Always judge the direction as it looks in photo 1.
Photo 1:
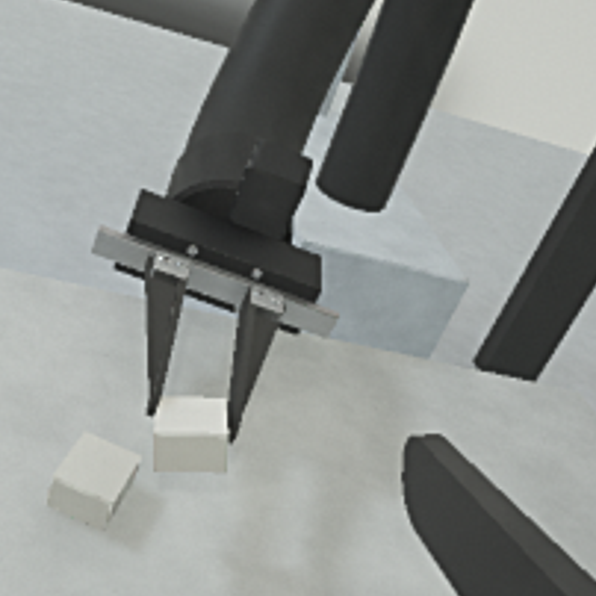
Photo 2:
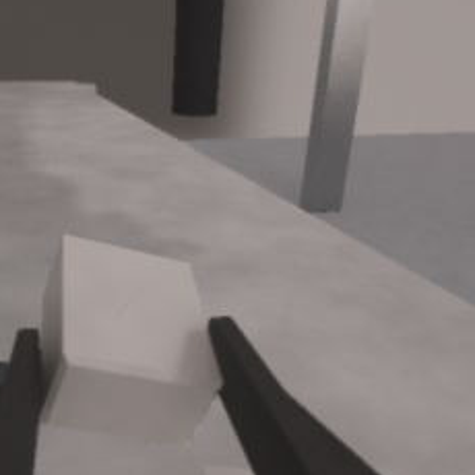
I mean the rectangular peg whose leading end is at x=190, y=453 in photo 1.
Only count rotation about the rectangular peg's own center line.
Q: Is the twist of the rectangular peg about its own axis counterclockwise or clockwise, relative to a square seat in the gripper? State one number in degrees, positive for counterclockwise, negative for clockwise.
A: 19
